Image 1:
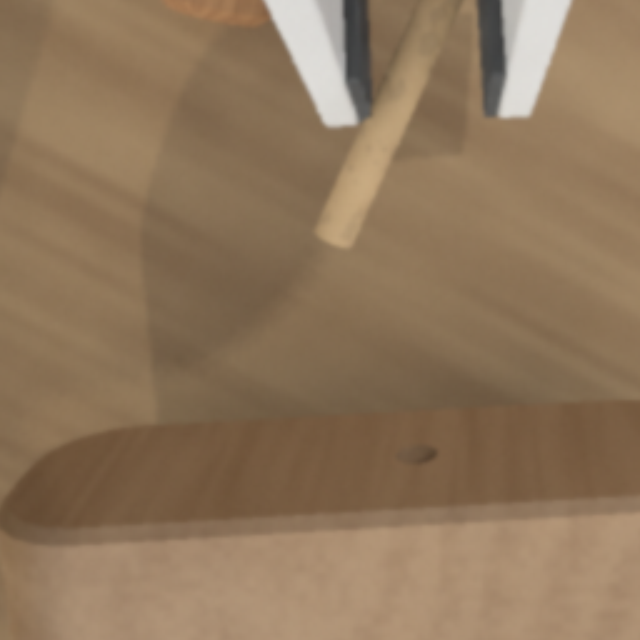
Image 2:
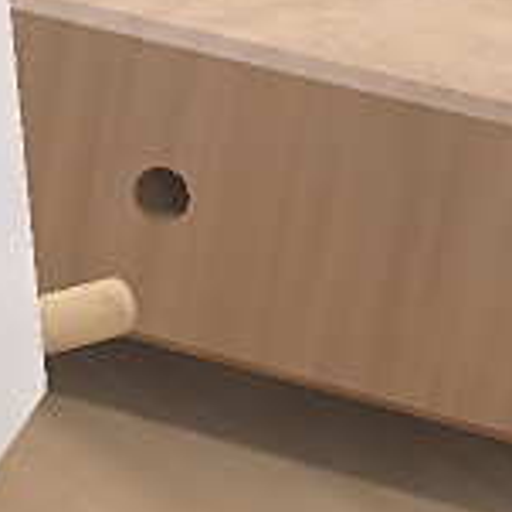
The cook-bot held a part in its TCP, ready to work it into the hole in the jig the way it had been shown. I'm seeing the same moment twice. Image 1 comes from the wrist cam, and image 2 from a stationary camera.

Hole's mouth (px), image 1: [416, 454]
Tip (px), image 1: [332, 238]
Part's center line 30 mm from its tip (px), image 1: [434, 14]
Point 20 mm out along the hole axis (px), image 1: [408, 304]
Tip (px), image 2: [116, 306]
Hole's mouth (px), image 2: [161, 195]
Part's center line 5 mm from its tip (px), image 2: [69, 318]
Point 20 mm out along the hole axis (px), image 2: [67, 264]
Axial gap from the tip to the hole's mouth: 29 mm
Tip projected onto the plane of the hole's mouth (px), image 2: [253, 201]
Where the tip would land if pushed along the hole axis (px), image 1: [348, 463]

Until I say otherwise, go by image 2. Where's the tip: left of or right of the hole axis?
Right

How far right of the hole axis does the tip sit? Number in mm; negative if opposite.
9

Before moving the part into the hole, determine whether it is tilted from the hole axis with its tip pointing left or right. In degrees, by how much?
Right, 27 degrees

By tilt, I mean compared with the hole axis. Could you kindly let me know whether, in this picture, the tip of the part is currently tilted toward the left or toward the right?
The tip is tilted toward the right.

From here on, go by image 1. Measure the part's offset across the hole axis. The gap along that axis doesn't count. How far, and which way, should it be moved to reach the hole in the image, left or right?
9 mm right
